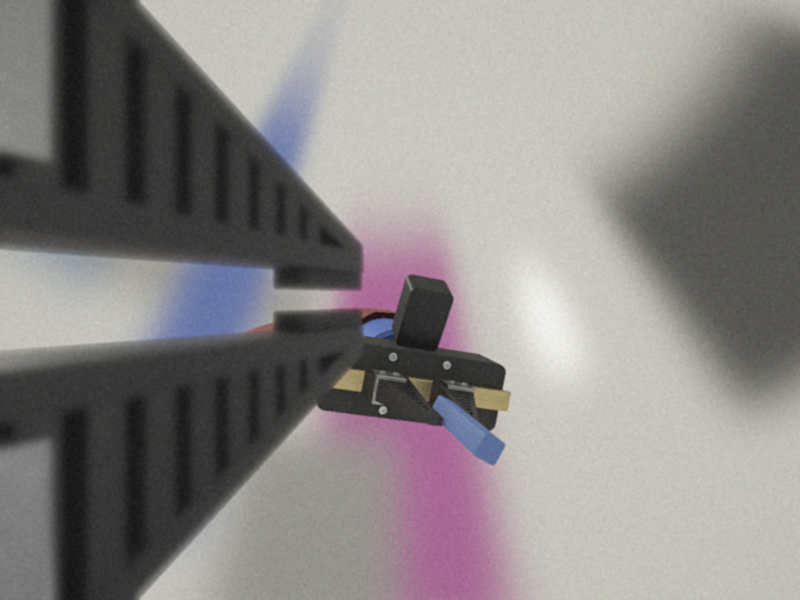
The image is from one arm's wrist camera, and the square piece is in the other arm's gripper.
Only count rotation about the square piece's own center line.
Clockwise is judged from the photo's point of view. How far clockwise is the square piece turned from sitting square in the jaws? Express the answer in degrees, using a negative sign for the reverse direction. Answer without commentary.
20
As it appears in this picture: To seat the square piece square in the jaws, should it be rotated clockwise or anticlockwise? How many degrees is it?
anticlockwise, 20°
